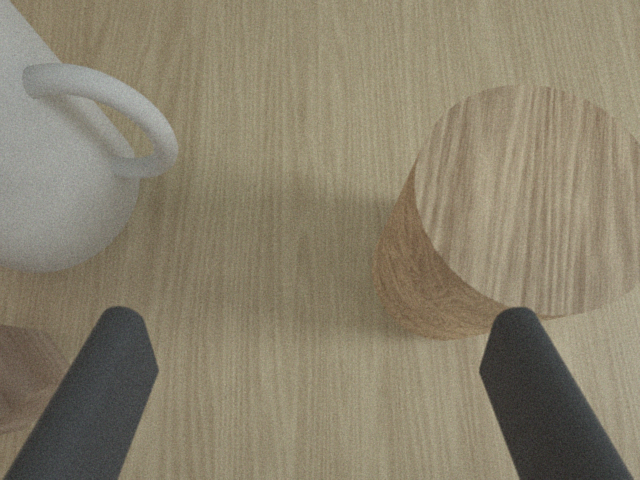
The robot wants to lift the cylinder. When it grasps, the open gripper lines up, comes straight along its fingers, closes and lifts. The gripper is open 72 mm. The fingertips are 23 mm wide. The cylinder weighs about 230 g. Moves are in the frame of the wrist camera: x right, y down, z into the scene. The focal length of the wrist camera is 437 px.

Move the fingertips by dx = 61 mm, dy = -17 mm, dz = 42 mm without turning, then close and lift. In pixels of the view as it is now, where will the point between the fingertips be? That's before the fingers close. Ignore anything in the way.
[513, 258]

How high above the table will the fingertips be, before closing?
84 mm

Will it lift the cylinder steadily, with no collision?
Yes.

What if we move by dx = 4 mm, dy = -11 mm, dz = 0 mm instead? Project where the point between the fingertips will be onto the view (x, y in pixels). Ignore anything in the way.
[336, 293]
